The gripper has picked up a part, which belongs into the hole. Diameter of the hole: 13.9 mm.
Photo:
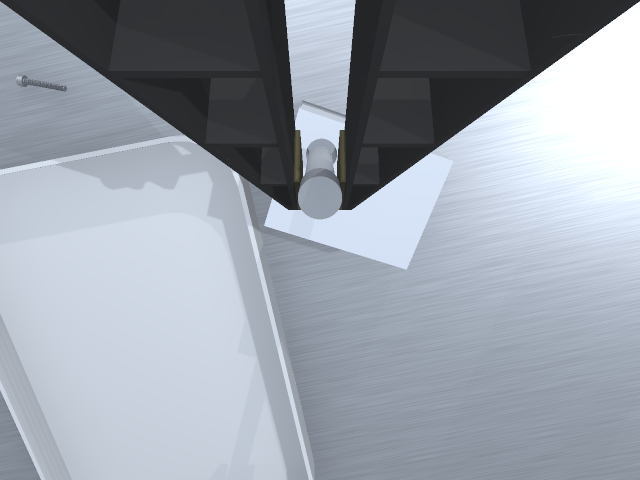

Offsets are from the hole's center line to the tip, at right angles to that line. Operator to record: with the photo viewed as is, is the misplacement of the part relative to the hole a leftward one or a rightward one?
Leftward
